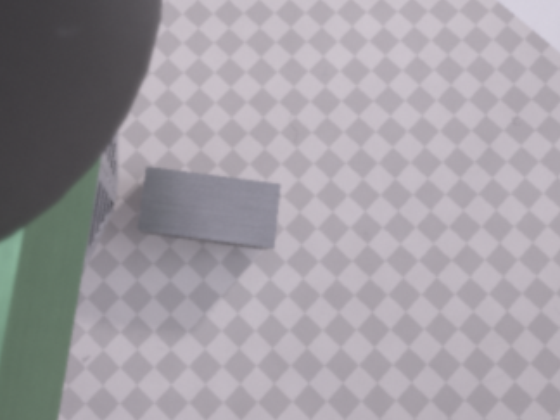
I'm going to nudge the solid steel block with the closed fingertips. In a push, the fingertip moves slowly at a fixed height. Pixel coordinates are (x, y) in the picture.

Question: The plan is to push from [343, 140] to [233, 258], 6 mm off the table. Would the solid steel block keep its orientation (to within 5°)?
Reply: No.
